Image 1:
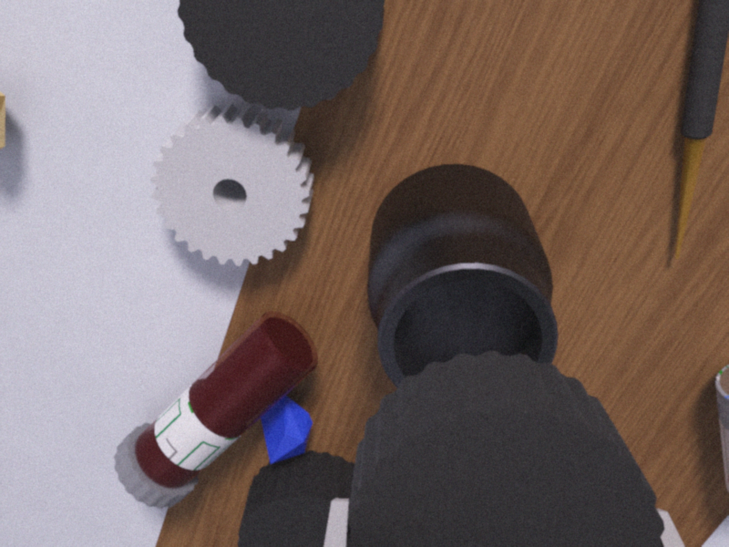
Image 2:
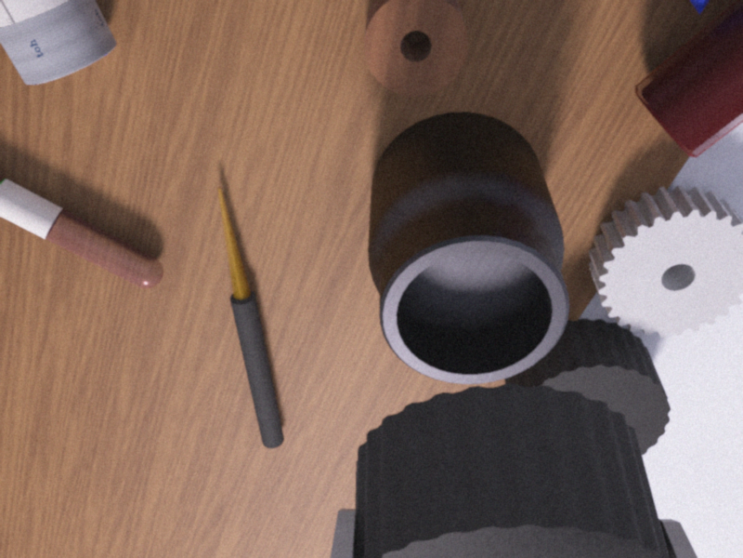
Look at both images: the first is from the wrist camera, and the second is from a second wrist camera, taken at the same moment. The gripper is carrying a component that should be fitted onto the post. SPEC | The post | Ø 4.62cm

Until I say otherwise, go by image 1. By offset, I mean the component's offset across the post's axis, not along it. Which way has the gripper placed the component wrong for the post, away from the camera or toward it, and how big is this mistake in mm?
Away from the camera, 1 mm.
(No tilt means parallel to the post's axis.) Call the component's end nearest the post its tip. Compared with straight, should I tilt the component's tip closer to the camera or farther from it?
Closer to the camera.
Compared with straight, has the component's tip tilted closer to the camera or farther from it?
Farther from the camera.
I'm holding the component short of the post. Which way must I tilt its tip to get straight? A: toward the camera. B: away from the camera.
A
